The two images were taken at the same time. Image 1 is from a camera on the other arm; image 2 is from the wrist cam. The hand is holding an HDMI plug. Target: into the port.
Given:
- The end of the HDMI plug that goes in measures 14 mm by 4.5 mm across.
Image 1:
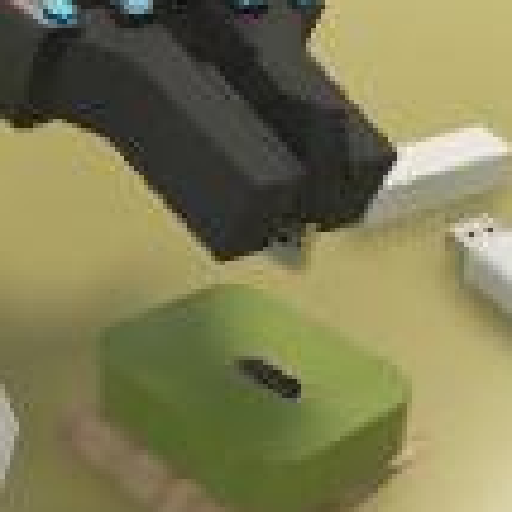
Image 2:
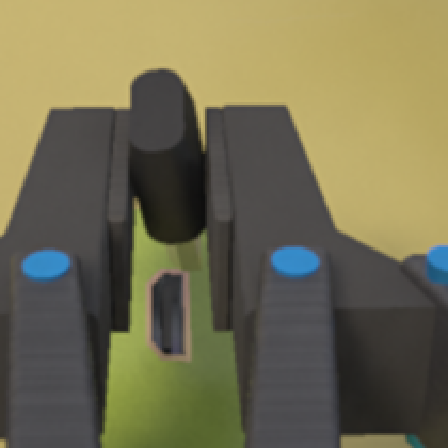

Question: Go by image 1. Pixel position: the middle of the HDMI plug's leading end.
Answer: (274, 256)
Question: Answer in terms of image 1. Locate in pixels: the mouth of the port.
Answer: (271, 376)
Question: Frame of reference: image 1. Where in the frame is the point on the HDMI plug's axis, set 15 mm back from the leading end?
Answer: (293, 168)
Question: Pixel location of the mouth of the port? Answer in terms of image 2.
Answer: (167, 313)
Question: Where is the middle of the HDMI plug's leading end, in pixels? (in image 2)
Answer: (184, 230)
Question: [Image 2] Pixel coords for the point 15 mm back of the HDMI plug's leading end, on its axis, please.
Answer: (170, 167)
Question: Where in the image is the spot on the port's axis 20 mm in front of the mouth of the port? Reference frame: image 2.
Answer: (176, 244)
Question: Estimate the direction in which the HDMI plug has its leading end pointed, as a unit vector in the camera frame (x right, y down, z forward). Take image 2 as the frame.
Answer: [0.14, 0.65, 0.75]
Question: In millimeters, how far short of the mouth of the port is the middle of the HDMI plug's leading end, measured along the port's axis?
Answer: 23.9 mm
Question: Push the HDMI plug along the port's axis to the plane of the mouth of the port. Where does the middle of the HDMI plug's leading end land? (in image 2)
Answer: (173, 314)
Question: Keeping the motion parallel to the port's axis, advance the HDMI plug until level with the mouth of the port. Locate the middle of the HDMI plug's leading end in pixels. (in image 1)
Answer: (267, 378)
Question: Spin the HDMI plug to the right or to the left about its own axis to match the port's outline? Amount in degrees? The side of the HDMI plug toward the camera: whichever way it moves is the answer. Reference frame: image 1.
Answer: 0°
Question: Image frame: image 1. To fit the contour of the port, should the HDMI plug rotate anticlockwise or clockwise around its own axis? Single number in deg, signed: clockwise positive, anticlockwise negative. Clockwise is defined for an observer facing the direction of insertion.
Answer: 0
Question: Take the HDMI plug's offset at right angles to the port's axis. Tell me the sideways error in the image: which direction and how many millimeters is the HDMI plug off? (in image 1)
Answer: Left, 0.7 mm
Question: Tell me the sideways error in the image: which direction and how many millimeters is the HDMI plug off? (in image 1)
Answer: Left, 0.7 mm
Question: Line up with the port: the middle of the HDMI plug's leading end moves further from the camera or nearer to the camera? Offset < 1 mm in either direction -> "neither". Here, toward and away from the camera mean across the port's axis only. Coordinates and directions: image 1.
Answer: neither
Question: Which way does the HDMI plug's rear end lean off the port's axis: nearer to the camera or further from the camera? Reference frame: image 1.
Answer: Further
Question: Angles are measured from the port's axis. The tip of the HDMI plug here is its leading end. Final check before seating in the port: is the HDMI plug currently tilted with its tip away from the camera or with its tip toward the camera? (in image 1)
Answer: It is tilted with its tip 8° toward the camera.
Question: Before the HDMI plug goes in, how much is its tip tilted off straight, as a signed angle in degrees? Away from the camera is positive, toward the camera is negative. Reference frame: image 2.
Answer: +2°
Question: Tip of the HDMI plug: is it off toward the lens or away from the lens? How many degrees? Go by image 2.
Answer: Away from the lens, 2°
